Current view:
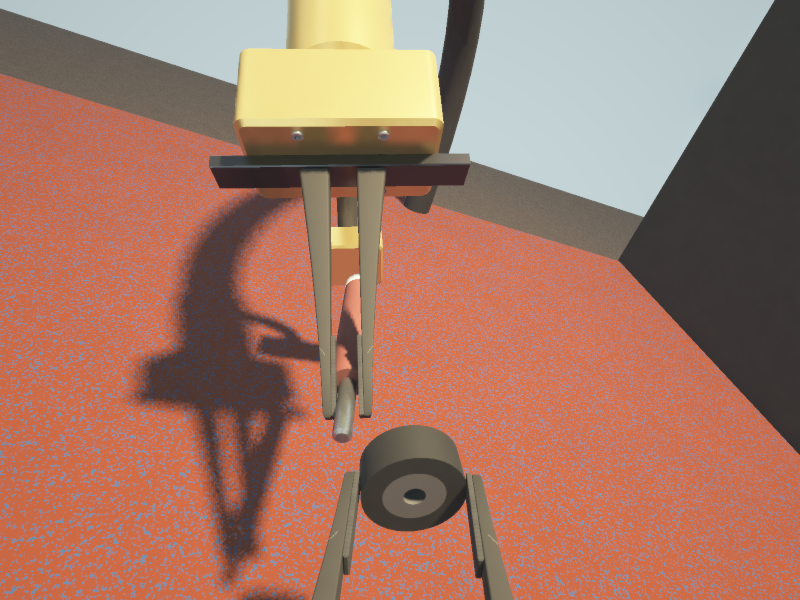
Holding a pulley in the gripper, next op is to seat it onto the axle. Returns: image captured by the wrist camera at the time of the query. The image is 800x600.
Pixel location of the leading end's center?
(409, 460)
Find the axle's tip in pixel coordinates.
(341, 438)
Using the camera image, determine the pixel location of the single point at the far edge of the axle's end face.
(342, 443)
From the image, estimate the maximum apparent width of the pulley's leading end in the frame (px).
99 px
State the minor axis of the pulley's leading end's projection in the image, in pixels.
70 px
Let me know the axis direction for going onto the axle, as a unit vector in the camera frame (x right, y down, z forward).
[-0.02, -0.47, 0.88]
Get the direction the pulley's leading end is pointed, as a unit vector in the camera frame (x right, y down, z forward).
[-0.10, -0.48, 0.87]
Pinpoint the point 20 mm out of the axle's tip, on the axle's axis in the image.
(336, 489)
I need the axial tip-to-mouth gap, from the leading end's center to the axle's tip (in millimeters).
2.5 mm
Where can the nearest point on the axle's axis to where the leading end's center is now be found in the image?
(341, 443)
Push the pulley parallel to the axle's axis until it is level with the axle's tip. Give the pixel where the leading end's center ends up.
(408, 454)
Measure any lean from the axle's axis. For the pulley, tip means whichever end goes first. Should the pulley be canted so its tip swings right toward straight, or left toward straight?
Right
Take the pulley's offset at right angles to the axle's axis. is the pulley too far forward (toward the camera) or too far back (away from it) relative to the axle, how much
too far back, 6.8 mm
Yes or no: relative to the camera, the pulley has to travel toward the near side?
Yes
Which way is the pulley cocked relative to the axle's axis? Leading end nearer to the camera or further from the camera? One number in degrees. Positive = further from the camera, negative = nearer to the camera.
-0.2
